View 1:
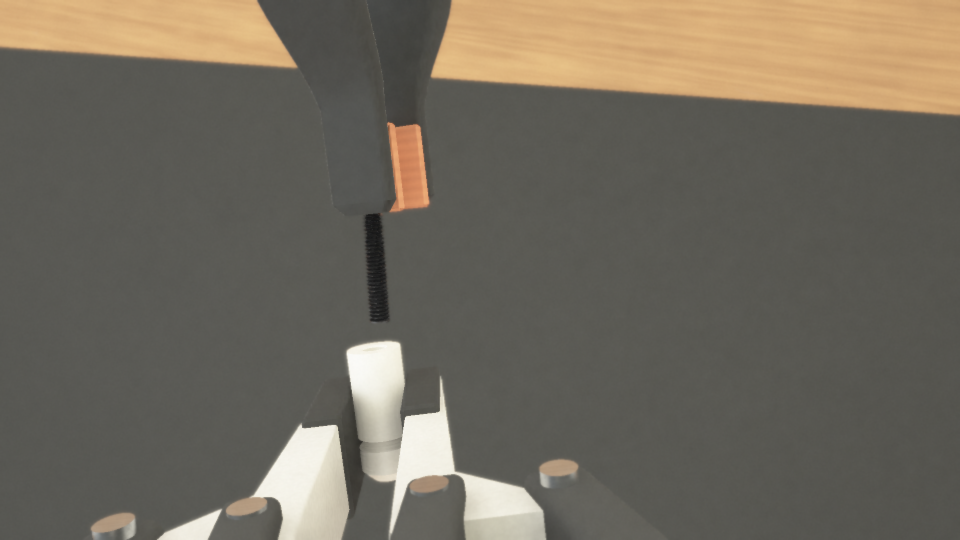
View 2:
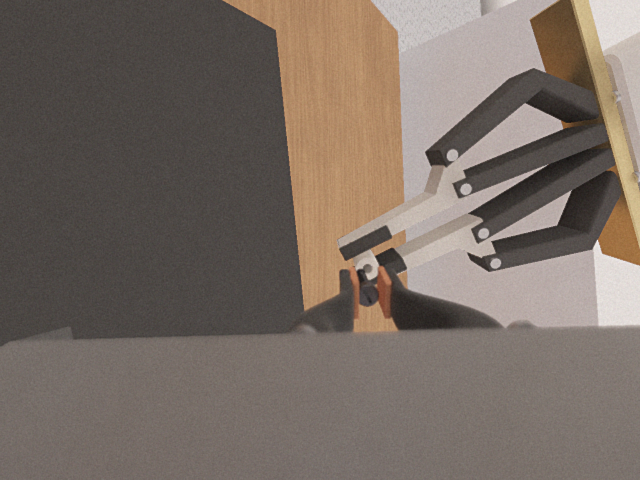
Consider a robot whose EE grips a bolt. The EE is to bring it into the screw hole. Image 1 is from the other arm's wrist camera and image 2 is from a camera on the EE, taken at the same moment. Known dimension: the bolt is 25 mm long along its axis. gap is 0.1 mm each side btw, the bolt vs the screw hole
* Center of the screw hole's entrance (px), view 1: [373, 347]
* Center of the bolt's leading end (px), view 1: [379, 321]
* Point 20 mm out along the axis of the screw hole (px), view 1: [359, 237]
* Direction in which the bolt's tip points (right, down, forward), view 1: [0.05, 0.99, 0.12]
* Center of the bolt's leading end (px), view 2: [360, 272]
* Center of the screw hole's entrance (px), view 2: [367, 268]
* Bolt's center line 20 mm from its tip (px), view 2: [365, 290]
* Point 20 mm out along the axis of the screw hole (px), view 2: [375, 288]
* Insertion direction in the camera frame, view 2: [0.00, -0.25, 0.97]
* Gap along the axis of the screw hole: 4.1 mm
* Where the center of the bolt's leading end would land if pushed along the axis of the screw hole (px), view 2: [359, 269]
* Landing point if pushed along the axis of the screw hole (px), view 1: [382, 343]
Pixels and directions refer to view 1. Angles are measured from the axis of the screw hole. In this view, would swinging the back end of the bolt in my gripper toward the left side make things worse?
No
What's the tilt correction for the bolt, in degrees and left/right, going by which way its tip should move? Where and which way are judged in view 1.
3.2° right
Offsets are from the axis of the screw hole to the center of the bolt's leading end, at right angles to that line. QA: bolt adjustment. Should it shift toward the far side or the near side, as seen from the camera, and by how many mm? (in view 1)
Near side, 3.0 mm
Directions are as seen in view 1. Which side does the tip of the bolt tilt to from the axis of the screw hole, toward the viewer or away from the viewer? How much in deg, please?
Away, 0.9°
